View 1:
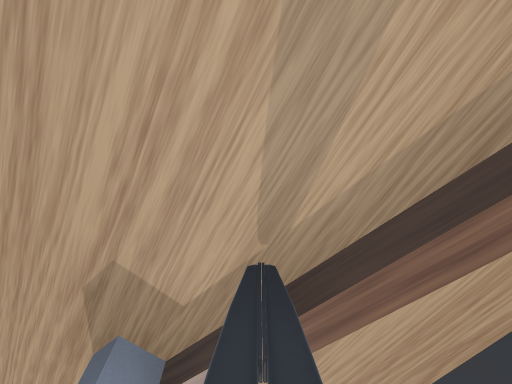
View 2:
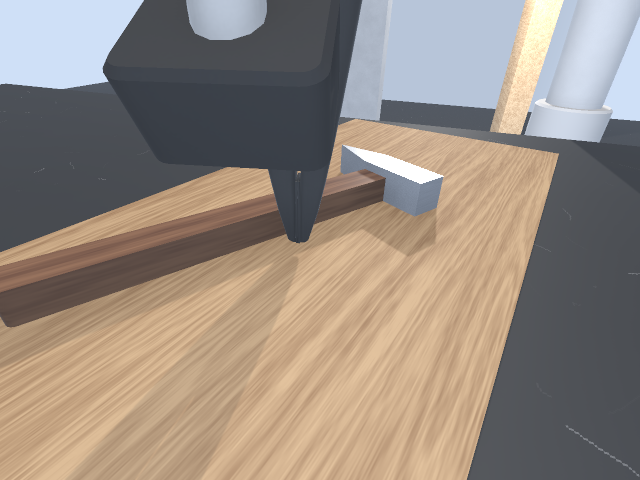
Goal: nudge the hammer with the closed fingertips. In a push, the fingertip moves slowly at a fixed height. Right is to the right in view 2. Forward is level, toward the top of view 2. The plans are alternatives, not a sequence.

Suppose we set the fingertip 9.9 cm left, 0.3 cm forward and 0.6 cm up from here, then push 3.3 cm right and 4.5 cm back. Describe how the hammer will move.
It slides, and turns counterclockwise by about 15° (seen from above).

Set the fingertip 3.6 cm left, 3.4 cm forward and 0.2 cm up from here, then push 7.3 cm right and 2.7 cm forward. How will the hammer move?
It slides, and turns counterclockwise by about 25° (seen from above).

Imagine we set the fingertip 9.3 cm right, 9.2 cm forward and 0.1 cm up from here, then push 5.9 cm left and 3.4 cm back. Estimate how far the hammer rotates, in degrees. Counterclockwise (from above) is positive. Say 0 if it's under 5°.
0

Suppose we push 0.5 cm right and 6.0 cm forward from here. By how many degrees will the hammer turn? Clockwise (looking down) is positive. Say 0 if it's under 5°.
33

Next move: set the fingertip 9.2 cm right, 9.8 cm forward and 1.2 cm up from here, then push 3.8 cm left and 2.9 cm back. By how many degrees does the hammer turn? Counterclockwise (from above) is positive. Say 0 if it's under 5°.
0

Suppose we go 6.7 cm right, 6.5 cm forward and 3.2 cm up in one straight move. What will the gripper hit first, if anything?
Nothing

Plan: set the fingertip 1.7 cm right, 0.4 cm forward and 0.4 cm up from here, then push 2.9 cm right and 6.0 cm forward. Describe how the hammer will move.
It slides, and turns clockwise by about 20° (seen from above).

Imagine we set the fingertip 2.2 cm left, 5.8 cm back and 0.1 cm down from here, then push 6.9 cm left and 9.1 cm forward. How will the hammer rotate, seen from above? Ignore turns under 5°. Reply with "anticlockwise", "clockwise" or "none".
clockwise

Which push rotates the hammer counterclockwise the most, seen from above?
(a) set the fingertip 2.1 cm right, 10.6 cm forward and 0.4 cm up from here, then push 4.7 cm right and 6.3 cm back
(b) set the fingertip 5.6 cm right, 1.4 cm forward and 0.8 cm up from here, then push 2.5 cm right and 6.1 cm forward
(b)

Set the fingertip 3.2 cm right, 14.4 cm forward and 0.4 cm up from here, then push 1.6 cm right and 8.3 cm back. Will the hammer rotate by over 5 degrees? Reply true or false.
true

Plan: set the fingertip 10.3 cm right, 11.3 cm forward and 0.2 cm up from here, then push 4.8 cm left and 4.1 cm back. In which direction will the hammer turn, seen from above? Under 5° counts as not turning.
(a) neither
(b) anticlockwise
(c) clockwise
a

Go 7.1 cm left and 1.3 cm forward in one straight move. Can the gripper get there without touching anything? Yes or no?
No
